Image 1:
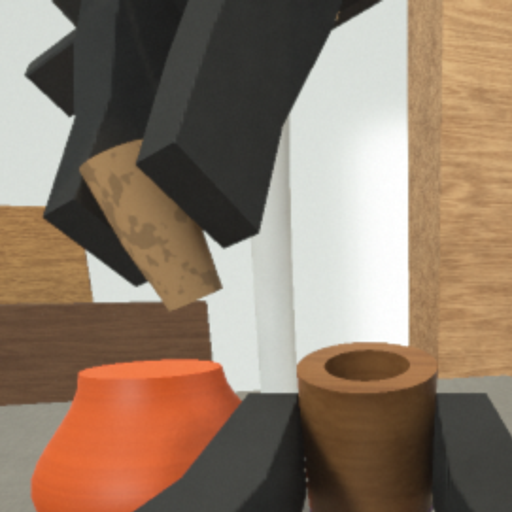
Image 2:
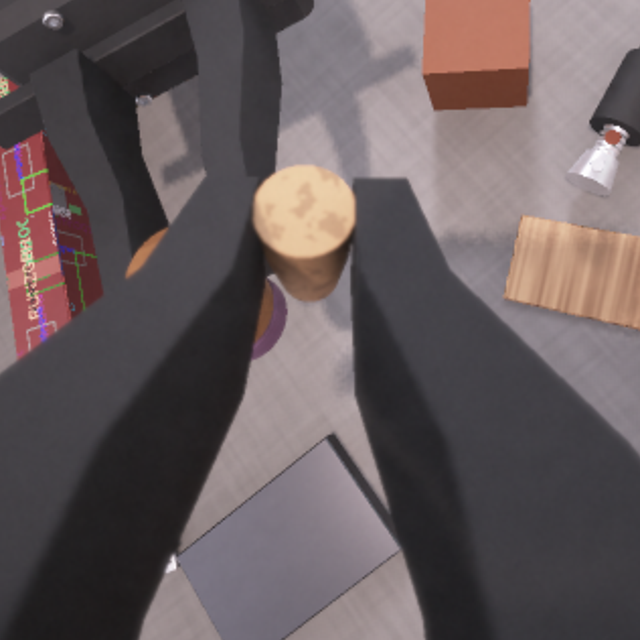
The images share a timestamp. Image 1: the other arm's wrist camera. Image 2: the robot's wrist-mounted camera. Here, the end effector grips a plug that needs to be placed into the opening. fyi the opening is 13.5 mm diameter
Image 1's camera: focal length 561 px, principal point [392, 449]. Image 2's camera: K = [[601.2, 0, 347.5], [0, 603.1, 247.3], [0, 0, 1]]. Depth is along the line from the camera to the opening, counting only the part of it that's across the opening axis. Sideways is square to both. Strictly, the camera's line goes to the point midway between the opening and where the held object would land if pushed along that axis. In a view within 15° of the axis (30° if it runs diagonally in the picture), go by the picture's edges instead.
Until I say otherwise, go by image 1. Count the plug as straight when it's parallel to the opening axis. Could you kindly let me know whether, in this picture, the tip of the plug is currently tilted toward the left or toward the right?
The tip is tilted toward the right.
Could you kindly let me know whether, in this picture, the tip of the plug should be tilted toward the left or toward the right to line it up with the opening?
The tip should be tilted toward the left.
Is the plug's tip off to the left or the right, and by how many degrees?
The right, 19°
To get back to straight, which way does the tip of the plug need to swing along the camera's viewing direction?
Away from the camera
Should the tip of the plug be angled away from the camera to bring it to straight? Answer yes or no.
yes
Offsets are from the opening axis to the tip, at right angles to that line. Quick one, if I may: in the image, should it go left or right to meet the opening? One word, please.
right
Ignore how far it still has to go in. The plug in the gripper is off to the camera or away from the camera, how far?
Away from the camera, 21.7 mm.
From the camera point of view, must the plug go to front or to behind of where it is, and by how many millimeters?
To front, 21.7 mm
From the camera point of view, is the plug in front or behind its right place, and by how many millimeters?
Behind, 21.7 mm
